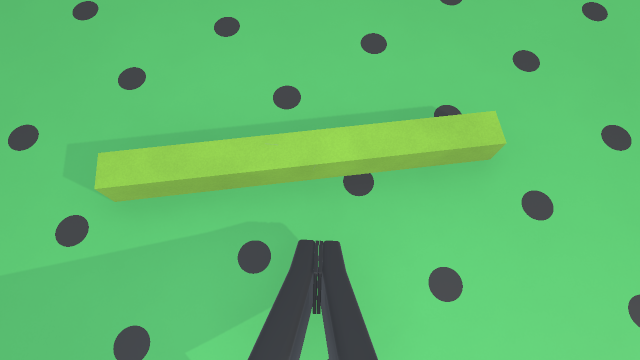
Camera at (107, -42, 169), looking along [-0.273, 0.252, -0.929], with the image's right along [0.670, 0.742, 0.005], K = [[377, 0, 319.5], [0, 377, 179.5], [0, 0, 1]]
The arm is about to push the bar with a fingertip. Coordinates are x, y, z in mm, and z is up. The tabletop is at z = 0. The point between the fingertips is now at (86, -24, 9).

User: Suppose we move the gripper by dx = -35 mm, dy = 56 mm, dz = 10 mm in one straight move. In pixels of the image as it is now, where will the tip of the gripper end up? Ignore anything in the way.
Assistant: (358, 116)

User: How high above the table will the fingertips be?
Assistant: 19 mm

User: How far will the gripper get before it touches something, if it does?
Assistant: About 42 mm
